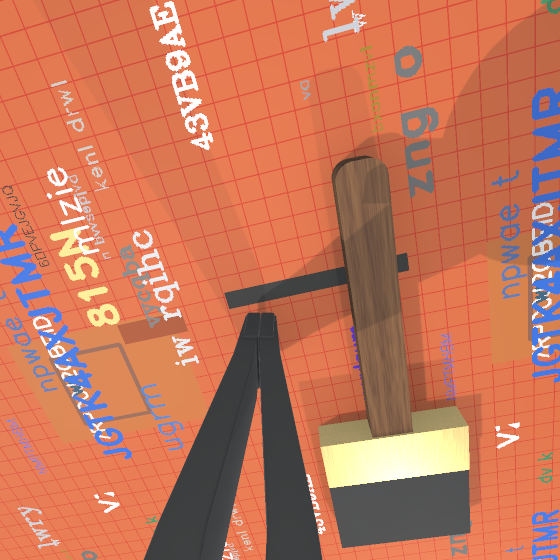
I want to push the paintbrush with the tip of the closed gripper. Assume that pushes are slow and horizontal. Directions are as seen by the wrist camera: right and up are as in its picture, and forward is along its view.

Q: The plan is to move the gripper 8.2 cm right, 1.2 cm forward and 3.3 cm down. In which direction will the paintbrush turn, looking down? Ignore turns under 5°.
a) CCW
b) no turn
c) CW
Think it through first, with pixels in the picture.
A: The push goes from (261, 338) to (444, 407).
In the picture, it goes mostly right.
The center of mass is at (389, 429).
The push's line passes above the center of mass.
Pushing right, above the center of mass, turns it clockwise.
Answer: c
